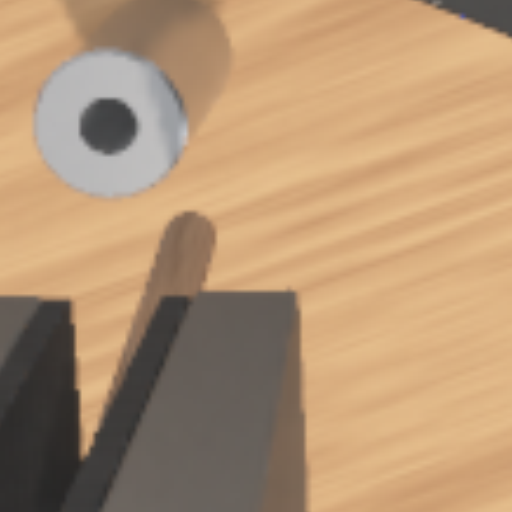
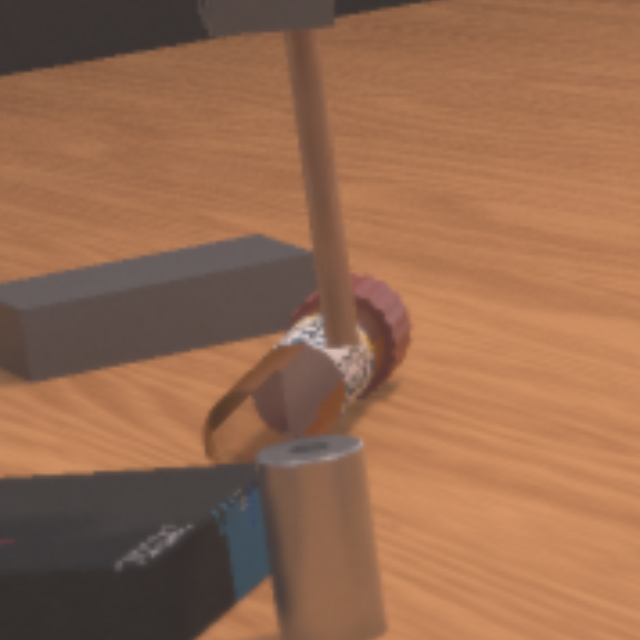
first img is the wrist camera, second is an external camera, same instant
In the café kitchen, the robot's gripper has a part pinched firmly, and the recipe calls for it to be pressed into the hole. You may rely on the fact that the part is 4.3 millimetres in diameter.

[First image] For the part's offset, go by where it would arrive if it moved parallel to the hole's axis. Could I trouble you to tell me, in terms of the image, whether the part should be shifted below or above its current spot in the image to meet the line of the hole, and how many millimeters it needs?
Above, 6 mm
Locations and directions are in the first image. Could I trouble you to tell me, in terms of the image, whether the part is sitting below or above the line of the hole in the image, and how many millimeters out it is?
Below, 6 mm
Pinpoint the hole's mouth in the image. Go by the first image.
(108, 126)
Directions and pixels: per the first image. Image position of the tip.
(189, 236)
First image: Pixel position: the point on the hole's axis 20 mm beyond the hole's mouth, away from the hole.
(47, 201)
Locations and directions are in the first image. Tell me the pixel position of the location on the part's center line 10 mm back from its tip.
(176, 282)
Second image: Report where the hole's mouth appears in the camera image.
(308, 447)
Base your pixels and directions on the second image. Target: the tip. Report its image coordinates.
(343, 346)
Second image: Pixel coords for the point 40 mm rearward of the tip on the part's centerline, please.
(300, 31)
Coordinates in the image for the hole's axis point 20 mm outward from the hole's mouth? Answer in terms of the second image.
(287, 289)
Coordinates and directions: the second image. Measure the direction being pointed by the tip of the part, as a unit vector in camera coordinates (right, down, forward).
[0.13, 0.99, 0.03]
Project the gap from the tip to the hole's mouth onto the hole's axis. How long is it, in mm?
10 mm
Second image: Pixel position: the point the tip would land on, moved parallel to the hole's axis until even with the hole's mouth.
(353, 425)
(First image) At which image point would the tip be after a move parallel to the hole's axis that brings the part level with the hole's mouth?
(212, 195)
